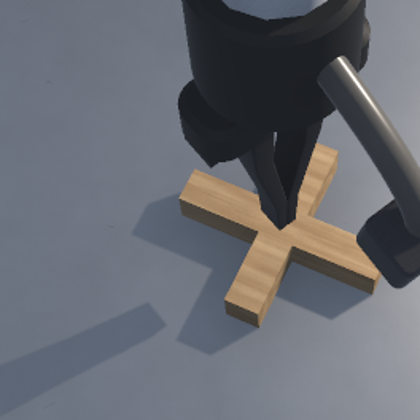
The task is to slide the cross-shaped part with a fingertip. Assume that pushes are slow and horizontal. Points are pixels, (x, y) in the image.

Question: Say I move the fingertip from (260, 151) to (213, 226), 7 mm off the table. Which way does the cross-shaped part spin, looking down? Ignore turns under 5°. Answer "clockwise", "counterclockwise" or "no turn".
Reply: counterclockwise

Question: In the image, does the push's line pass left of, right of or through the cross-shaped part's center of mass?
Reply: Left of it

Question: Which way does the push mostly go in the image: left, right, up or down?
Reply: down
